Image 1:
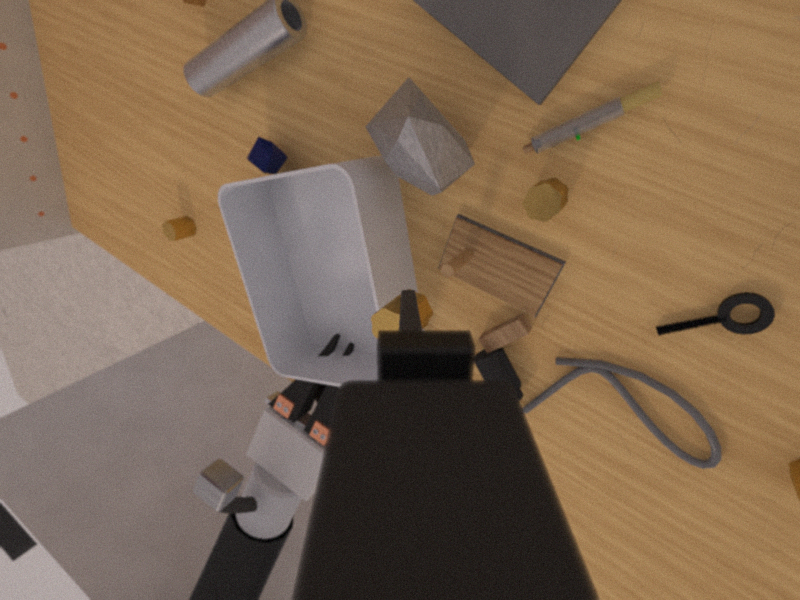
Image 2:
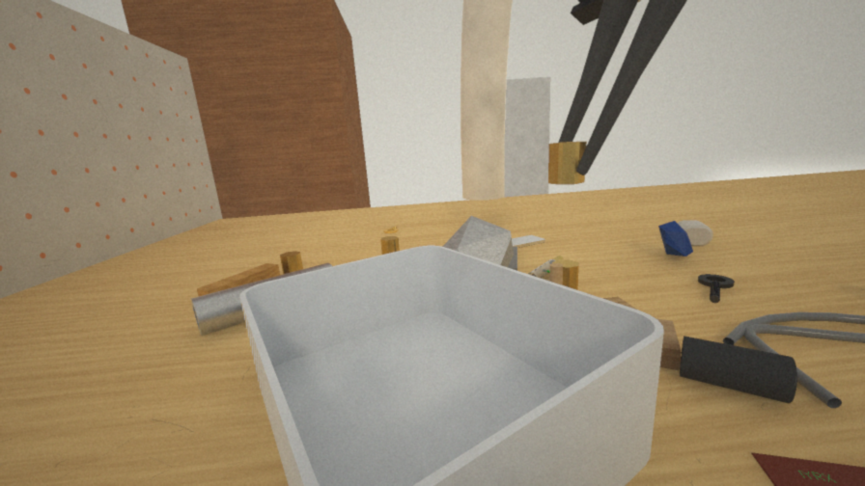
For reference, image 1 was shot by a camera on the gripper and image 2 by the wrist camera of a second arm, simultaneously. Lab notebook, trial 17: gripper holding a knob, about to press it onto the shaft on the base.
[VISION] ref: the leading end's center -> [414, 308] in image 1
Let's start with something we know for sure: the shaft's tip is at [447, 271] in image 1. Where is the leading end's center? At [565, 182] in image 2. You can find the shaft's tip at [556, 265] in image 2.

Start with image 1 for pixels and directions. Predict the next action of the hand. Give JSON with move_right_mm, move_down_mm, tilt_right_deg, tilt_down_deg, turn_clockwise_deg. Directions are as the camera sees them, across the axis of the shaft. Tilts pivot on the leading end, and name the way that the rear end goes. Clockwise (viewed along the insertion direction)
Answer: {"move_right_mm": -4.7, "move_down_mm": -1.2, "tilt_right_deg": 0, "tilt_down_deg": -1, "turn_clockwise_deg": 0}
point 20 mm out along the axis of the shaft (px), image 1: [432, 282]
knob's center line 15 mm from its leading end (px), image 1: [398, 321]
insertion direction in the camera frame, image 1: [0.49, -0.37, 0.79]
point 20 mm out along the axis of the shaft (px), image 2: [557, 234]
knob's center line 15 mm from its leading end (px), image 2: [566, 156]
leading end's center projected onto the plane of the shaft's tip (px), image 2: [563, 264]
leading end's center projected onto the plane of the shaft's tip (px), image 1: [454, 274]
